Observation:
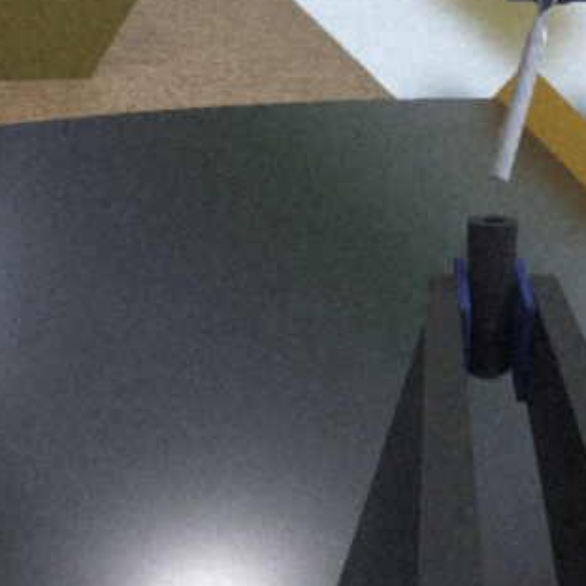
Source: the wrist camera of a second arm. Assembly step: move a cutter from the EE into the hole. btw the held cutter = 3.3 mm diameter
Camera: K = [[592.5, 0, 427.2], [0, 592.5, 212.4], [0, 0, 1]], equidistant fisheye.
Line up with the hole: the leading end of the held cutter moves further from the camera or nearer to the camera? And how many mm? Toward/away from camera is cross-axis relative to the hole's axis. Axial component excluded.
nearer, 13.3 mm
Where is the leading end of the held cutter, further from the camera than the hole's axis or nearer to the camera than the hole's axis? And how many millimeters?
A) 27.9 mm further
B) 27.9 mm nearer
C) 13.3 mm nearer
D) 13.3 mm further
D
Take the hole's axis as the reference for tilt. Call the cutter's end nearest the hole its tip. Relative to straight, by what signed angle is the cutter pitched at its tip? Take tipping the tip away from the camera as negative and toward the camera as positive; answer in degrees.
+11°
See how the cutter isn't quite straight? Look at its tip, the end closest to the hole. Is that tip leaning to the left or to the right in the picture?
Left
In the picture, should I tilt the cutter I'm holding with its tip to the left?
No
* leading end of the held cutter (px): (497, 179)
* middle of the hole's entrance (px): (493, 220)
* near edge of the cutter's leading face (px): (497, 179)
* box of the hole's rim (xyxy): [480, 217, 505, 223]
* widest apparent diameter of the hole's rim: 25 px
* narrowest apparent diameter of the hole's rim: 5 px
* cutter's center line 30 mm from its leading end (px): (543, 10)
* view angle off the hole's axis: 77 deg
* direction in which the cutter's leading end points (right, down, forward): [-0.28, 0.96, 0.04]
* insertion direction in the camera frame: [-0.01, 0.98, 0.21]
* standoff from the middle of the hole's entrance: 3.8 mm
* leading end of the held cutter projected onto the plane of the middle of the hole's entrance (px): (496, 202)
